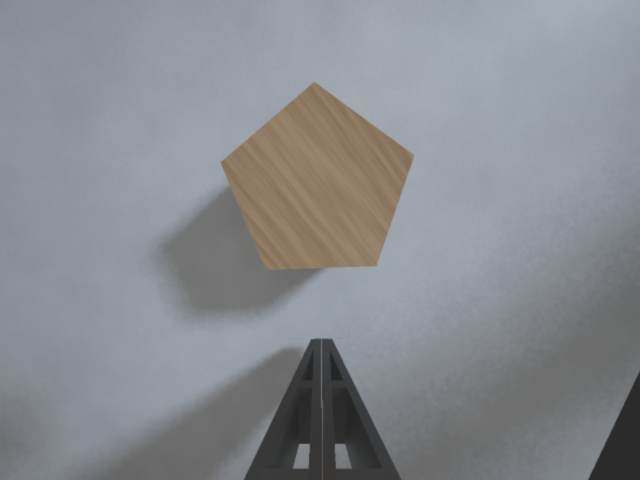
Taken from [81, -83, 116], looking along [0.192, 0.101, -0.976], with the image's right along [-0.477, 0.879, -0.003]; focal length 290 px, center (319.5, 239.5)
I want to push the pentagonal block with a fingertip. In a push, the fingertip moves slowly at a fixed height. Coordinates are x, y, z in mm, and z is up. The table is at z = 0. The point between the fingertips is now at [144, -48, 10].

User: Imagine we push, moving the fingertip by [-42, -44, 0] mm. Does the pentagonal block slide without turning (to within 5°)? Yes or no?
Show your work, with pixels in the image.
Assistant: The push goes from [321, 356] to [271, 215].
In the image, it goes mostly up.
The center of mass is at [318, 188].
The push's line passes left of the center of mass.
Pushing up, left of the center of mass, turns it clockwise.
Answer: No

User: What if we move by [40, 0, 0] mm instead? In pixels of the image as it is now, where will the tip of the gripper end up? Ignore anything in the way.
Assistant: [277, 427]

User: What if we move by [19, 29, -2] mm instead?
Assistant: [360, 415]
